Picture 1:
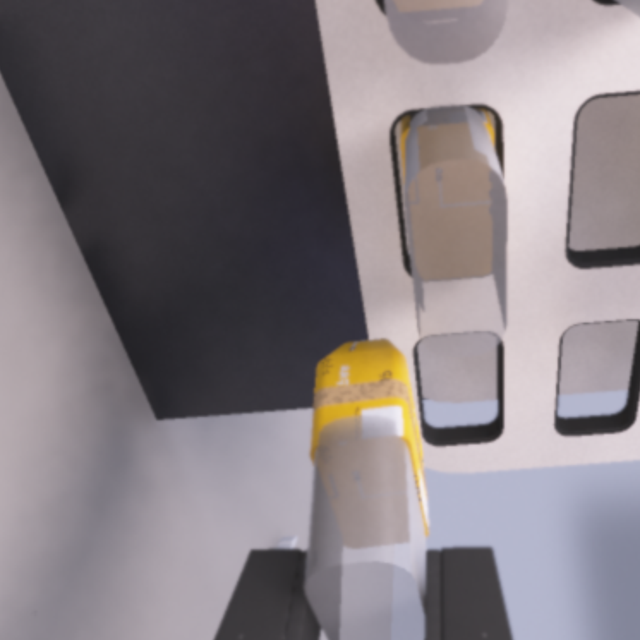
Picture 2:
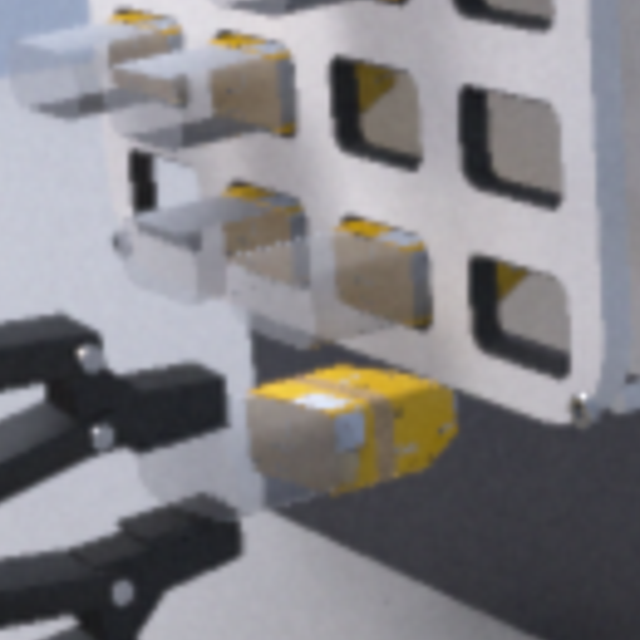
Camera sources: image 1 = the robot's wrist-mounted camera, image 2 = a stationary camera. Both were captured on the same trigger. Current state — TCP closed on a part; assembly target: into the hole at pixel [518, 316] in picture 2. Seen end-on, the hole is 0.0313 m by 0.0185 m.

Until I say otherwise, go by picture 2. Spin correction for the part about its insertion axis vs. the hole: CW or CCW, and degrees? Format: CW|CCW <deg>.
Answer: CW 3
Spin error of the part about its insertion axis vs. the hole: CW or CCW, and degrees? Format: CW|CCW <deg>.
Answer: CCW 3
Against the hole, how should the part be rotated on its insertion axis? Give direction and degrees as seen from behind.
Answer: Clockwise 3°
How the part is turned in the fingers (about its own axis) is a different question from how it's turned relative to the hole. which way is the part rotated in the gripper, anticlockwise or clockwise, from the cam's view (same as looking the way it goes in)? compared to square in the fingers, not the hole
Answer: anticlockwise
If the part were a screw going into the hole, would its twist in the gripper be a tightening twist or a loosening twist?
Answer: It would be a loosening twist of 5 degrees.
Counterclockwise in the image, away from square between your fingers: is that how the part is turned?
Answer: Yes
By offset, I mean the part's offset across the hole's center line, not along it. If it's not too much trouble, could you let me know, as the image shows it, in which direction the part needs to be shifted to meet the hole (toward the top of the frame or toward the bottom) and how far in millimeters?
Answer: Toward the top of the frame, 11.8 mm
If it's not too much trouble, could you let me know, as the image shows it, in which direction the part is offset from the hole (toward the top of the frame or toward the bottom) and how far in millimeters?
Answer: Toward the bottom of the frame, 11.8 mm
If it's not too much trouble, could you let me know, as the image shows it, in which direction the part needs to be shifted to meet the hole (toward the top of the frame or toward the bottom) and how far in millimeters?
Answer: Toward the top of the frame, 11.8 mm
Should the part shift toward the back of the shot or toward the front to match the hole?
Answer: Toward the front
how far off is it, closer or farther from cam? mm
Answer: farther, 20.9 mm
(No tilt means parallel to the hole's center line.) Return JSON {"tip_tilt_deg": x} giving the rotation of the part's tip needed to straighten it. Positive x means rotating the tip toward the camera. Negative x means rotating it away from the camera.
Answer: {"tip_tilt_deg": 5}
